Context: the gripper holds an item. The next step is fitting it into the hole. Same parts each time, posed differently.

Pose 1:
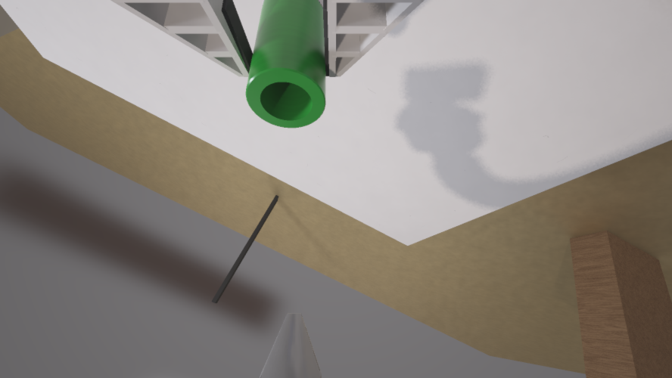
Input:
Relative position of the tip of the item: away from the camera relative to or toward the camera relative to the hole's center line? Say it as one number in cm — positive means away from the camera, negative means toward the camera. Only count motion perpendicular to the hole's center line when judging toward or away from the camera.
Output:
1.43
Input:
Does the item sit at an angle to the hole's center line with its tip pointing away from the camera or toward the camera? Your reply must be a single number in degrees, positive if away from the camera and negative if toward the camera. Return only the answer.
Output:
-2
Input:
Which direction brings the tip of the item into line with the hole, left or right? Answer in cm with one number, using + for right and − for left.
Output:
-0.65
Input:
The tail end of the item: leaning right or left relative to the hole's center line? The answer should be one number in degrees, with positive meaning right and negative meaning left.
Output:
0
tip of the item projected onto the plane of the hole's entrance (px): (303, 133)
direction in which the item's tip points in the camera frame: [-0.01, -0.91, 0.41]

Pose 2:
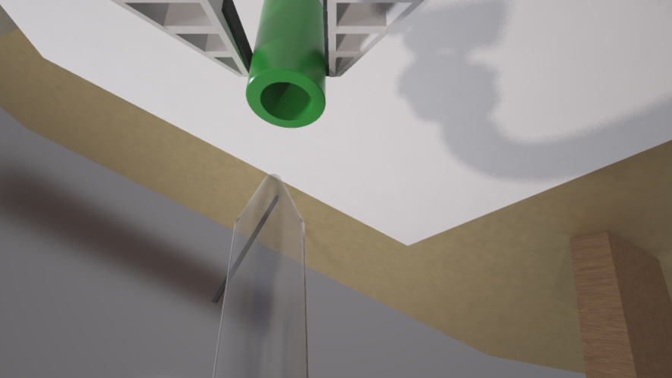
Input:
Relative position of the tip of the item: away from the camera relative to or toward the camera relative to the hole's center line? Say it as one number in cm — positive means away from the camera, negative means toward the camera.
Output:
-0.42
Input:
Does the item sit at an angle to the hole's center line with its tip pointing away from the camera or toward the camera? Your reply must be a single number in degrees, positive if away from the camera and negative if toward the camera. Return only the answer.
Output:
9
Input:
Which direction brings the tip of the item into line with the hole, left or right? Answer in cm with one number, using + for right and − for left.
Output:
0.16
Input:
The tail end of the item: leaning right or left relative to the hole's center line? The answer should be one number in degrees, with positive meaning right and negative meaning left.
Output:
2
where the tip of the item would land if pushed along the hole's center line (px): (282, 92)
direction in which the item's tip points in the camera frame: [-0.09, -0.83, 0.56]

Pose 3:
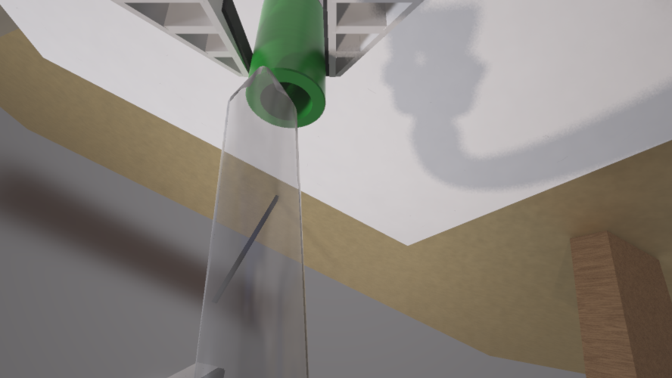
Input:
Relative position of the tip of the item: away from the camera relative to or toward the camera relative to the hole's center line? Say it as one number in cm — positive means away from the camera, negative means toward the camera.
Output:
-1.53
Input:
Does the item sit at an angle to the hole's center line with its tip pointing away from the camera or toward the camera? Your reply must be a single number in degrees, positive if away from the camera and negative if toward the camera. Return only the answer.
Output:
2
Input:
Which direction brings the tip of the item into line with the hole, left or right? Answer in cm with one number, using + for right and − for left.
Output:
0.69
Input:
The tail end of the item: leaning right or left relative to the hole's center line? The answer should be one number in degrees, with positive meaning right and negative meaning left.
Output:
5
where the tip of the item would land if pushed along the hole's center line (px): (267, 55)
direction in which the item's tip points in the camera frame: [-0.10, -0.89, 0.45]

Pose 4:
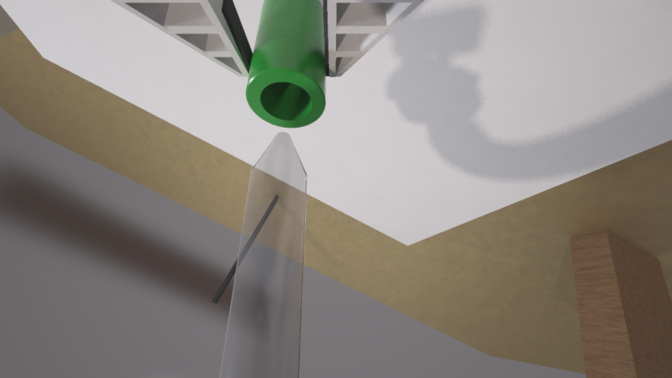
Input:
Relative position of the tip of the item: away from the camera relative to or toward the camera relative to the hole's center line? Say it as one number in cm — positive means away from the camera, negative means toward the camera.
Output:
0.00
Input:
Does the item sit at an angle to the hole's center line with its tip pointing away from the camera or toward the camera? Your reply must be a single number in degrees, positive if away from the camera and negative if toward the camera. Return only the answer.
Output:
0
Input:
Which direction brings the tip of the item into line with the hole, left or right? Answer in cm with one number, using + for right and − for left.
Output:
0.00
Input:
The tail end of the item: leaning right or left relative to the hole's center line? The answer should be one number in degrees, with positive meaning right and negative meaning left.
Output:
0
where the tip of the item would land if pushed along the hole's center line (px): (286, 102)
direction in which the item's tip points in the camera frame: [-0.01, -0.90, 0.44]

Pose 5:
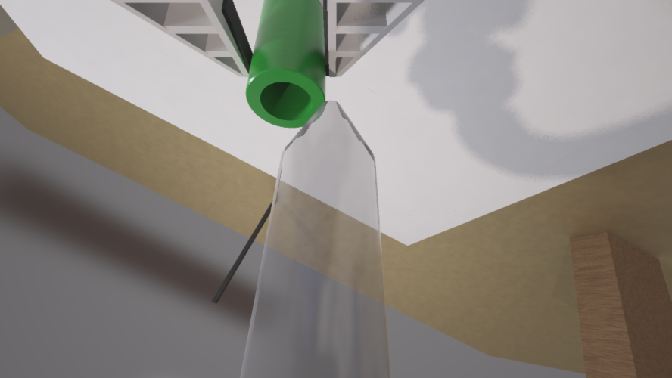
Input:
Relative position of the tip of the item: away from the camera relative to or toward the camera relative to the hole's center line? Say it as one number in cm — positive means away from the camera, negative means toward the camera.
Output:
-2.62
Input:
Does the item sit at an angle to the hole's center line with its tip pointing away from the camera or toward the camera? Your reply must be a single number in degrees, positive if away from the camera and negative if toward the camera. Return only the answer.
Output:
5
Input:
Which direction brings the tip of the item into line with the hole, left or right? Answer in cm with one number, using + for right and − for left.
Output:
-1.06
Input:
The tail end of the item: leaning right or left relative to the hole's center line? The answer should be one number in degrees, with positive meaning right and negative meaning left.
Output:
-3
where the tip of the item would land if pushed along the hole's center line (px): (330, 24)
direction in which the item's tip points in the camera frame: [0.03, -0.85, 0.52]
